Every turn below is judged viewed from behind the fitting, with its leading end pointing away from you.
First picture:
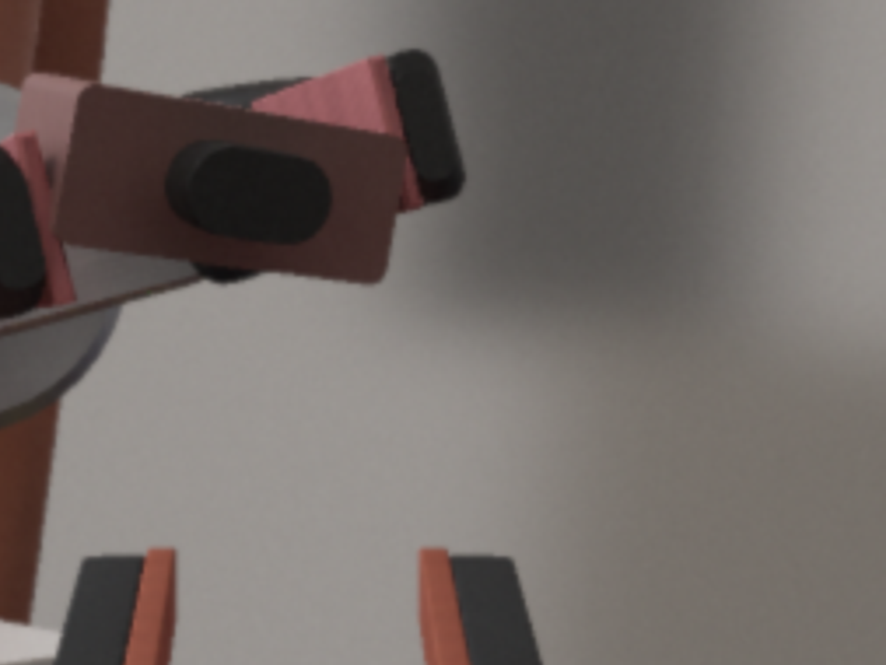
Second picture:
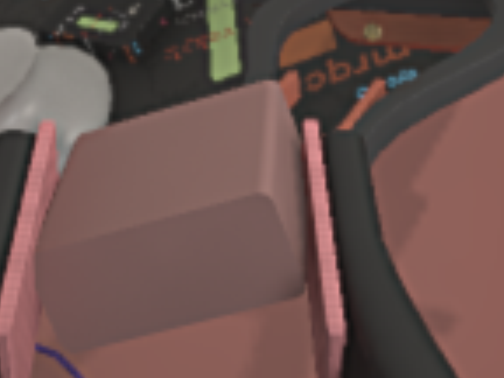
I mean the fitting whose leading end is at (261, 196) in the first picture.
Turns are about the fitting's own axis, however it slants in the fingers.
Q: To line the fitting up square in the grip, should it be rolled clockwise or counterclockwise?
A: clockwise

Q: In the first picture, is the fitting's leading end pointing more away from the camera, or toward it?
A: toward
